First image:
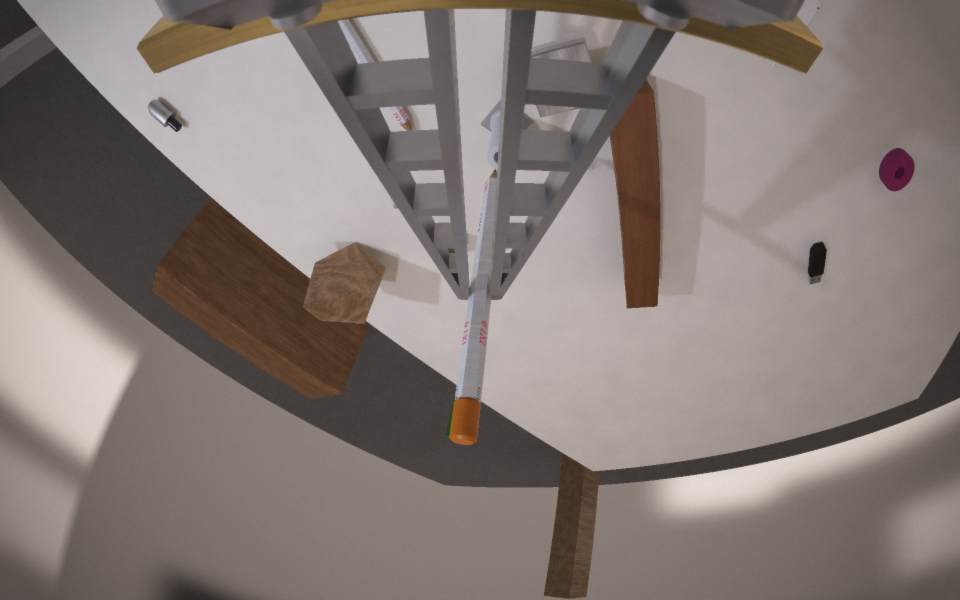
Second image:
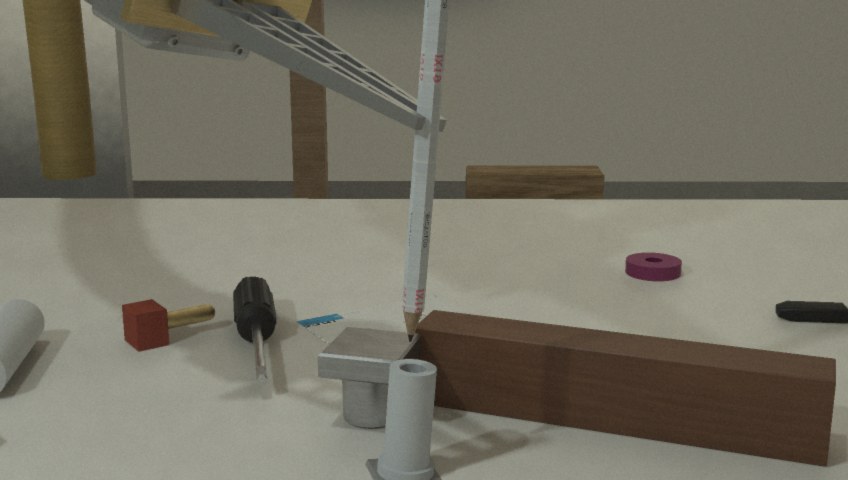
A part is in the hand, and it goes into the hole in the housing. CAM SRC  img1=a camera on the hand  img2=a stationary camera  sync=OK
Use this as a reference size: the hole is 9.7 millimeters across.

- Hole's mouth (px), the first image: (503, 158)
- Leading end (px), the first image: (495, 169)
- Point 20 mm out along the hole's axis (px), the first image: (500, 180)
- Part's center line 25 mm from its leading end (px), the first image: (491, 199)
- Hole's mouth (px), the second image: (413, 367)
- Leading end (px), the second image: (410, 341)
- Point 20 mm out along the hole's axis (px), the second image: (417, 315)
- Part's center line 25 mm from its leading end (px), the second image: (415, 275)
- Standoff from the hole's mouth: 11 mm
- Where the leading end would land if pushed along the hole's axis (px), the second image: (408, 369)
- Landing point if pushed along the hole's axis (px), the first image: (496, 158)
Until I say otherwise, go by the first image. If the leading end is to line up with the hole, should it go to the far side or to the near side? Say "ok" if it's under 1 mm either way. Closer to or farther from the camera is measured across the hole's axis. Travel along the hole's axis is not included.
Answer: ok
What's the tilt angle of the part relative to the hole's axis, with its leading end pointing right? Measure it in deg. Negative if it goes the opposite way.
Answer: -1
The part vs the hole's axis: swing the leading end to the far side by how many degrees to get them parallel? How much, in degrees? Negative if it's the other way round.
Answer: -1
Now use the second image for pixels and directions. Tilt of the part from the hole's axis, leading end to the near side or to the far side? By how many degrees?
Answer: 1 deg to the near side
